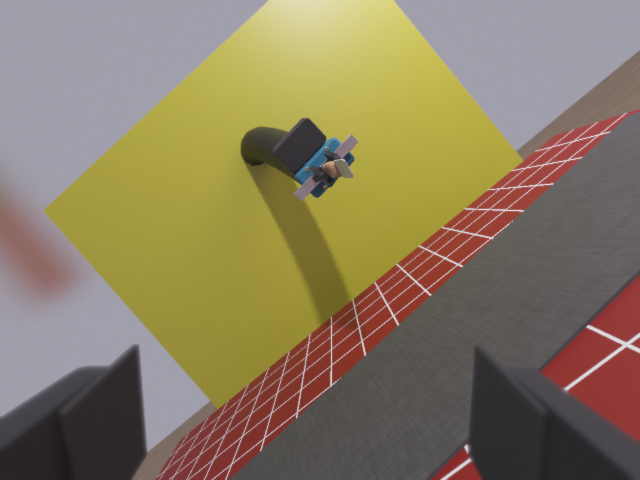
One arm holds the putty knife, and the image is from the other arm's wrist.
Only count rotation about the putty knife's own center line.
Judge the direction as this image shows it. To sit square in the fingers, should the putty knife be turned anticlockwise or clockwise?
Anticlockwise
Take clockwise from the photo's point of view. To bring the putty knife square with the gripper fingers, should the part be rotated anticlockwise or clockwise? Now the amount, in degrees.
Anticlockwise, 15.3°
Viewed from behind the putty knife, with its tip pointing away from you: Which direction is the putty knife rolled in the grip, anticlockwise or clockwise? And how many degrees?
Anticlockwise, 15.3°
